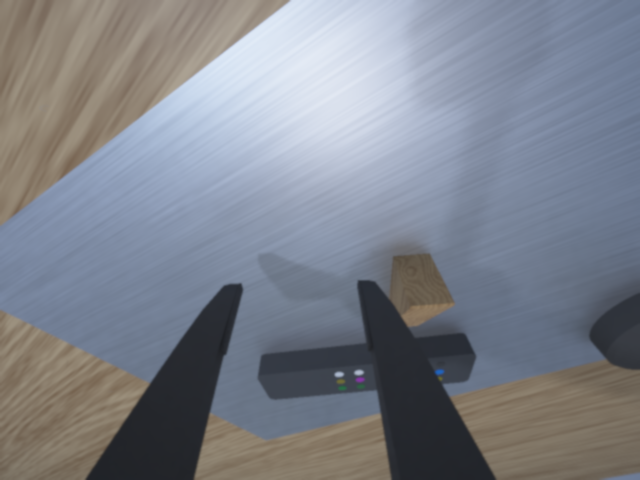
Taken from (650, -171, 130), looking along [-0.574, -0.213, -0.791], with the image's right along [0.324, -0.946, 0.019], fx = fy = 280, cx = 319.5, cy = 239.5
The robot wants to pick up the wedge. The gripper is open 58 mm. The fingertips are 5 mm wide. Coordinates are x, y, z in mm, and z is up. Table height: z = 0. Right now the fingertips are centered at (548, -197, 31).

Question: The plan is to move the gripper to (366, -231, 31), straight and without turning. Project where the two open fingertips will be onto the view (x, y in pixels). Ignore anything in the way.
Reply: (247, 426) and (311, 424)

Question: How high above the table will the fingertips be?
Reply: 31 mm

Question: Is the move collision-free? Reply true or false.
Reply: true

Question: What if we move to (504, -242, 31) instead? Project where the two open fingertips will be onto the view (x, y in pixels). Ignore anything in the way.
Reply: (302, 347) and (393, 344)

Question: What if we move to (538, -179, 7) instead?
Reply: (217, 260) and (316, 257)

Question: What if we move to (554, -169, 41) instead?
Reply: (177, 281) and (307, 277)

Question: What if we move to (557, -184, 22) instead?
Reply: (222, 255) and (337, 252)
